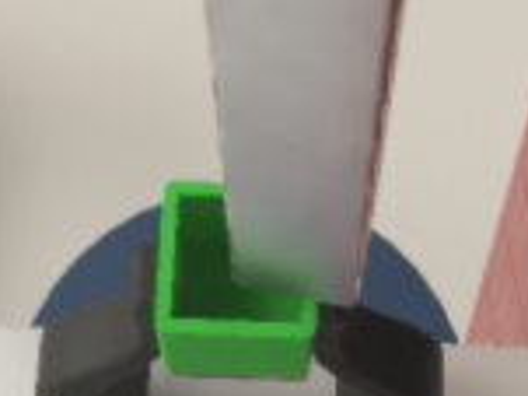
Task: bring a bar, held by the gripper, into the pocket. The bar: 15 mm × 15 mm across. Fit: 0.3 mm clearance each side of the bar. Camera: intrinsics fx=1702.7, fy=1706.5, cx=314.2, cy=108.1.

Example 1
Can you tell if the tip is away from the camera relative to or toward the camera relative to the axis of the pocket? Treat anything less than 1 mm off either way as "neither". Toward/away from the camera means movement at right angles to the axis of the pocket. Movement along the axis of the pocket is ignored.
away
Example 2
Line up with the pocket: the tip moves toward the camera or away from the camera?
toward
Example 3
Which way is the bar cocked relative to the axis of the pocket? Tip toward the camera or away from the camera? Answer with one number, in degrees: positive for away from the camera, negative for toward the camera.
0
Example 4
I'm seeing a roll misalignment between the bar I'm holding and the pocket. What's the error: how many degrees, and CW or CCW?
9° CW
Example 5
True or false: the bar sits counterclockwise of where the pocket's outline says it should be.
False.
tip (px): [305, 237]
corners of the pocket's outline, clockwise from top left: [177, 193], [305, 198], [301, 323], [169, 318]
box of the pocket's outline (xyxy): [169, 193, 305, 323]
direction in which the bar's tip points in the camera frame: [-0.01, 0.37, 0.93]
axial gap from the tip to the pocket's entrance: 2 mm
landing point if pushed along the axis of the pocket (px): [305, 242]
